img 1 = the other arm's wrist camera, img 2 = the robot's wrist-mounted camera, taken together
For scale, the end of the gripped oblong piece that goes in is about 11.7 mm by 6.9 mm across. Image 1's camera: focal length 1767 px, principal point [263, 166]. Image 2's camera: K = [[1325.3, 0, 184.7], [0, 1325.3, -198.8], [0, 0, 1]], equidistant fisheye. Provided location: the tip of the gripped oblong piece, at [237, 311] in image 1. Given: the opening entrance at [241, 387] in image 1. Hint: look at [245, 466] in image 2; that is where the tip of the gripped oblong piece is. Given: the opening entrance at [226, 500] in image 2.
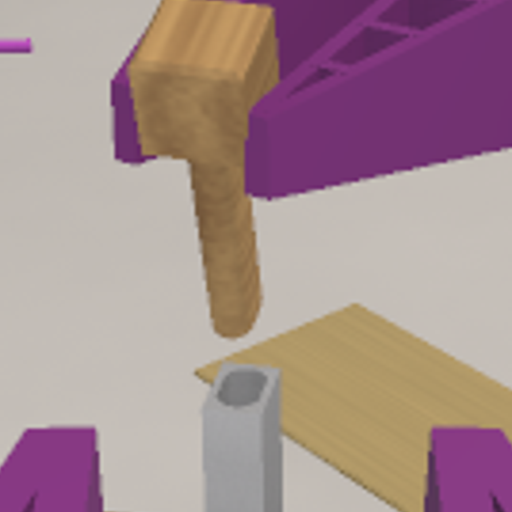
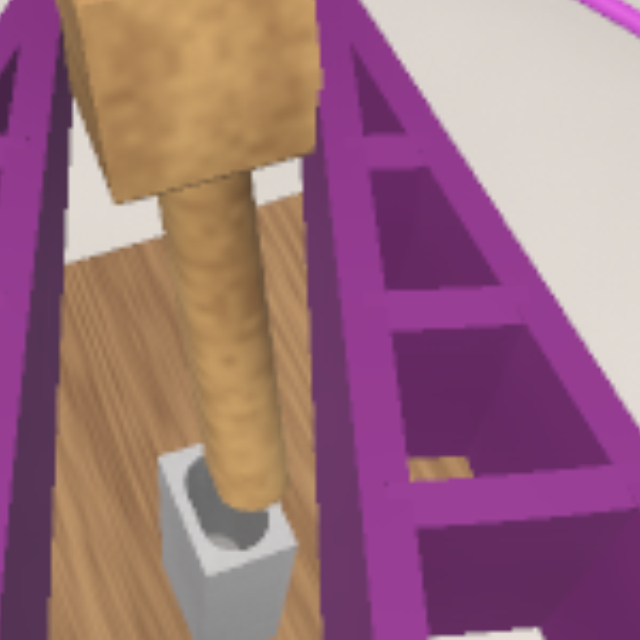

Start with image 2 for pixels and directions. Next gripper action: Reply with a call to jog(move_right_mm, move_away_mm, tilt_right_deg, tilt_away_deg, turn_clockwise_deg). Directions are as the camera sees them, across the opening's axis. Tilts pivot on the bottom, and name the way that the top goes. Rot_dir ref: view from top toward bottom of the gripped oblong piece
jog(-1.6, 1.2, 9, -18, -4)
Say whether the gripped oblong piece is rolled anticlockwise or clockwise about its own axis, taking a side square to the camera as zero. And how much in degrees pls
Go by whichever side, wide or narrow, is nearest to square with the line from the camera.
11 degrees anticlockwise
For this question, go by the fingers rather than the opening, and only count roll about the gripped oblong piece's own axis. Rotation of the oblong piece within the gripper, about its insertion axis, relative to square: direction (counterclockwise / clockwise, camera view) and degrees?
counterclockwise, 15°
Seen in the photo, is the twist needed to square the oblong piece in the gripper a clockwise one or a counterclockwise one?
It's a clockwise twist.
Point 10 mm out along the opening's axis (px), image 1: [240, 335]
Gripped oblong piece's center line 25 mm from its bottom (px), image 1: [223, 204]
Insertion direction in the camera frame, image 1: [0.01, 0.91, 0.42]
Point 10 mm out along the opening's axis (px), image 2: [229, 466]
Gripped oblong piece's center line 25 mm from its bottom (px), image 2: [217, 279]
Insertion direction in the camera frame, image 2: [0.00, 0.78, 0.63]
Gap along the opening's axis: 13 mm
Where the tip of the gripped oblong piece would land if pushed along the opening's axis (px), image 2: [240, 512]
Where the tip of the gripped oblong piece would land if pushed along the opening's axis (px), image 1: [239, 381]
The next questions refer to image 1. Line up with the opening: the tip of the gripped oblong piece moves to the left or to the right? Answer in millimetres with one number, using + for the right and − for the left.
0
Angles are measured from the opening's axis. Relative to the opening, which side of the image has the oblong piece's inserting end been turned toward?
Right
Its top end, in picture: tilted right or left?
left
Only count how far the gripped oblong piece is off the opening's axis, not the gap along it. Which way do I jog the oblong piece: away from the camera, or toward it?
toward
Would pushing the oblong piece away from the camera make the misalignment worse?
Yes
